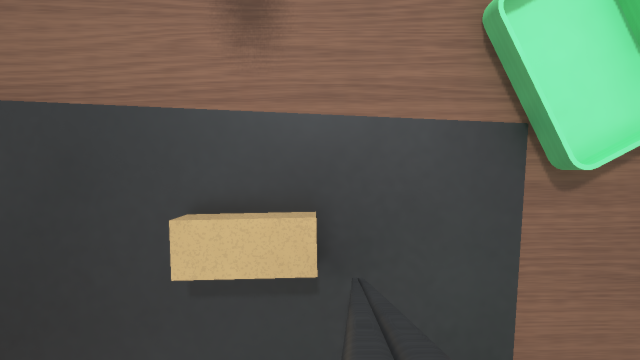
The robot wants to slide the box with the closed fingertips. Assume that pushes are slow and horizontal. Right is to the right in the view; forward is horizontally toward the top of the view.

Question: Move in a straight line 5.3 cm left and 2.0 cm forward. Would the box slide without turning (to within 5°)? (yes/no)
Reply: yes
